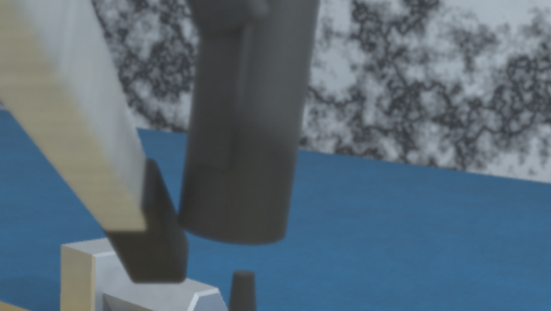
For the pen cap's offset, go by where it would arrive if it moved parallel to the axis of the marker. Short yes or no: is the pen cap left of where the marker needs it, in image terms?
Yes
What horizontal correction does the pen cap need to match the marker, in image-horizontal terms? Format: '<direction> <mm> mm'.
right 2.0 mm
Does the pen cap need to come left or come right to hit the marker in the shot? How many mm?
Right, 2.0 mm
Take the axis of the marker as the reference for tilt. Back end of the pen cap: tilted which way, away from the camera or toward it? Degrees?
Toward the camera, 3.4°
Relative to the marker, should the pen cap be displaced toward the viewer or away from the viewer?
Away from the viewer
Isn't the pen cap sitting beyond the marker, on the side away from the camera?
No
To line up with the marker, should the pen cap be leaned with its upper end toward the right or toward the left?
Its upper end should be leaned toward the left.
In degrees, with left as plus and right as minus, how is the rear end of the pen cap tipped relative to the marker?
-4.8°
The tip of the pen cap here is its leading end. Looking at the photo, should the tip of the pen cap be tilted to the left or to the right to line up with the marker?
To the right.
